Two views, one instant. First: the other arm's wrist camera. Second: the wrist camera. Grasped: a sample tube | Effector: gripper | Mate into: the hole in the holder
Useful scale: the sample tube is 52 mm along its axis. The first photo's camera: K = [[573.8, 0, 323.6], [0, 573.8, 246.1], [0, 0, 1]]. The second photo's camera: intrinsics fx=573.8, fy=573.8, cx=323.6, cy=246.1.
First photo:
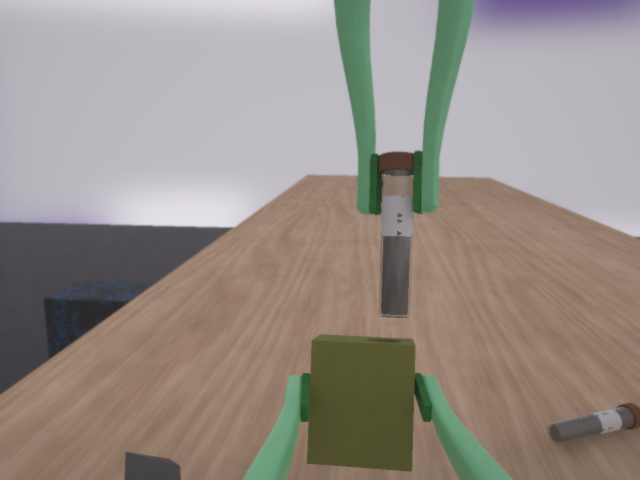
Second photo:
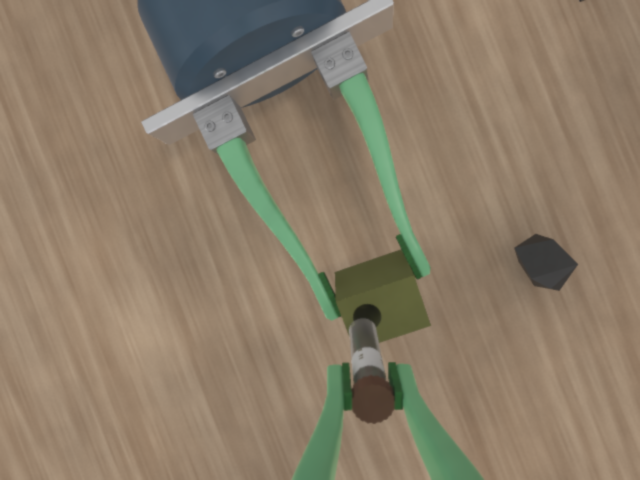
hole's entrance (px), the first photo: (384,340)
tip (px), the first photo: (394,316)
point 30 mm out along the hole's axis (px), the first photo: (387,245)
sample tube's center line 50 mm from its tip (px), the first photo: (398,161)
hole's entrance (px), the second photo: (367,317)
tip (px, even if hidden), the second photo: (362,329)
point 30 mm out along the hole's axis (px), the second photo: (373,351)
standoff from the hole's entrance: 0.8 cm
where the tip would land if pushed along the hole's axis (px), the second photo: (361,322)
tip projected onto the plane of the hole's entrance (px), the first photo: (393,340)
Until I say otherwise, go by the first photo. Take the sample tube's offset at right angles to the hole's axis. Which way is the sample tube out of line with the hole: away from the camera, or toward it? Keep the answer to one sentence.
It is out of line away from the camera.
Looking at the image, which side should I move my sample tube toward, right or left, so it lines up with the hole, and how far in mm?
Left, 3 mm
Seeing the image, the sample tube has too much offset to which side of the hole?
The right
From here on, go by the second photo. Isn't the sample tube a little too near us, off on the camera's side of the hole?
No
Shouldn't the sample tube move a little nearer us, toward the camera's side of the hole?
Yes
